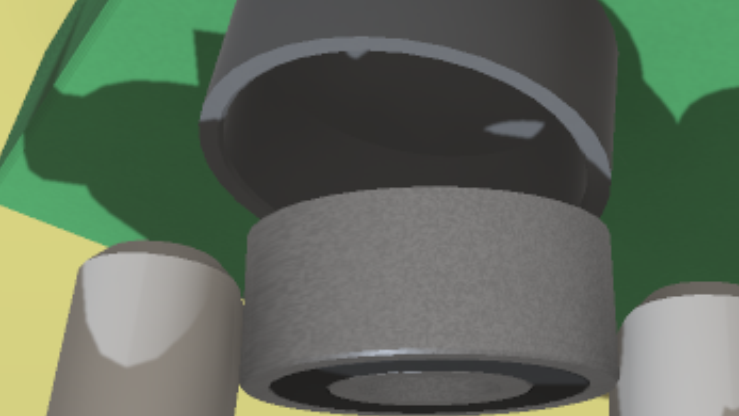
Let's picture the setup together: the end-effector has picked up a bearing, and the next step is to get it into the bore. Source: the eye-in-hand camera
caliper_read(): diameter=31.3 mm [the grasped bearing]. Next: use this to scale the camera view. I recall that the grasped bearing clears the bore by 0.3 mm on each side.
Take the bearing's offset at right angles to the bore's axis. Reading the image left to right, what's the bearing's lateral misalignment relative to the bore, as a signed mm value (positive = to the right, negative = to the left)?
+3.3 mm
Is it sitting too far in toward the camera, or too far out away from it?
Too far out away from it
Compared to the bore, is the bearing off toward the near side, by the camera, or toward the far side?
Toward the far side, 3.9 mm.
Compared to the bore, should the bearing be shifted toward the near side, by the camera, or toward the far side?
Toward the near side, 3.9 mm.
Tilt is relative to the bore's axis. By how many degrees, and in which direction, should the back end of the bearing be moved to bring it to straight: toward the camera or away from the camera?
13°, toward the camera
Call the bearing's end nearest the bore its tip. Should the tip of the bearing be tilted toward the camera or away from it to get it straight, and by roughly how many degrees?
Away from the camera, 13°
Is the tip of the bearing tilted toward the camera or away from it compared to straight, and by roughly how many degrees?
Toward the camera, 13°
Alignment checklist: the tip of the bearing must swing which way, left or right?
right
